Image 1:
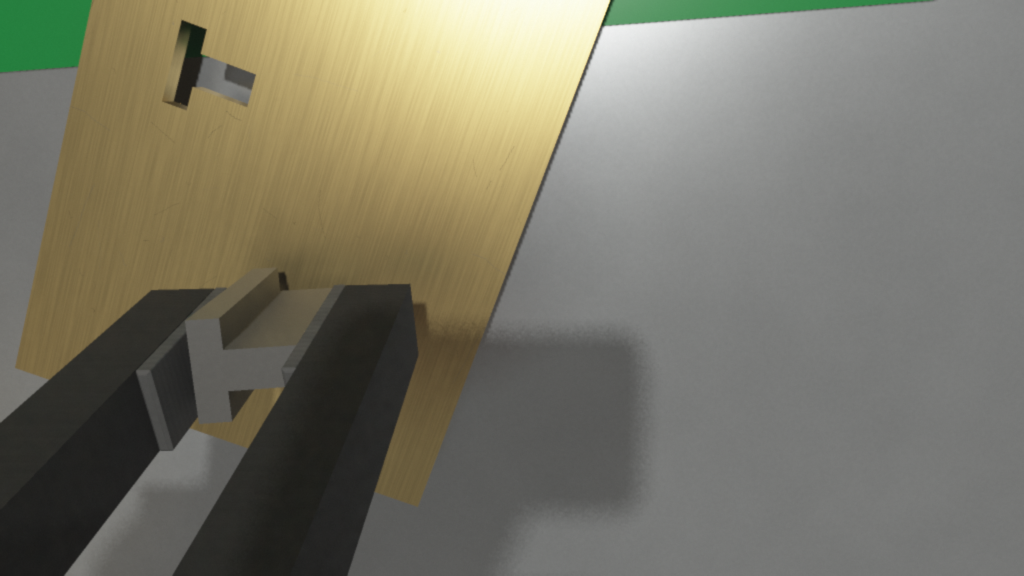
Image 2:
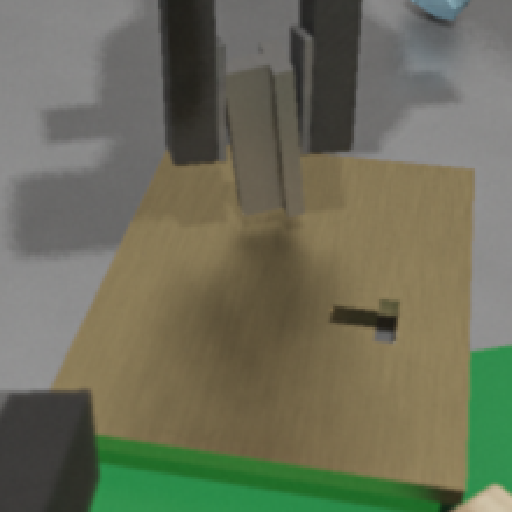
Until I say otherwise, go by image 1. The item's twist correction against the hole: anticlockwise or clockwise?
The twist correction is clockwise.
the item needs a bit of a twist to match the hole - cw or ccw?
cw
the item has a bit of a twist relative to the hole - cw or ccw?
ccw
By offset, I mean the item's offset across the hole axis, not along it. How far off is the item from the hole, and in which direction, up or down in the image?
42.3 mm down
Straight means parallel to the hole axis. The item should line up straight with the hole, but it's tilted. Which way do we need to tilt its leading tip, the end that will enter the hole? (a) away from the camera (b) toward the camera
b
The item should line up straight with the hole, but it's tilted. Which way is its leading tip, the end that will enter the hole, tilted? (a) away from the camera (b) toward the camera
a
